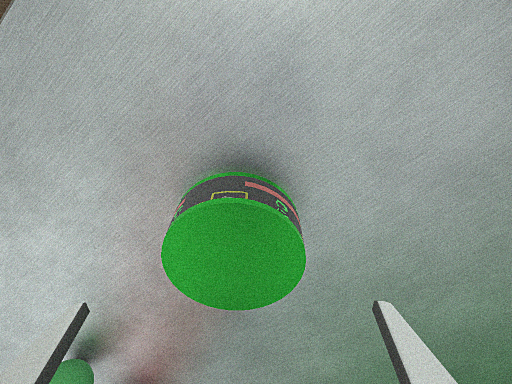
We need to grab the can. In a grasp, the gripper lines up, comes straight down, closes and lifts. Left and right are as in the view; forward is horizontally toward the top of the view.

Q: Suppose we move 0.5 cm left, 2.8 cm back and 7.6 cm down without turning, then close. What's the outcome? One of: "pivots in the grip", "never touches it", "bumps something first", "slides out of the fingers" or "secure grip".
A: secure grip

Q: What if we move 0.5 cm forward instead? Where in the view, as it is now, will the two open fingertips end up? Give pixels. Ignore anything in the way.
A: [84, 296] and [375, 294]

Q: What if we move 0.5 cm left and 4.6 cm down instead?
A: [123, 227] and [330, 224]

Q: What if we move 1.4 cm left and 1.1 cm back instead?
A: [58, 325] and [328, 323]
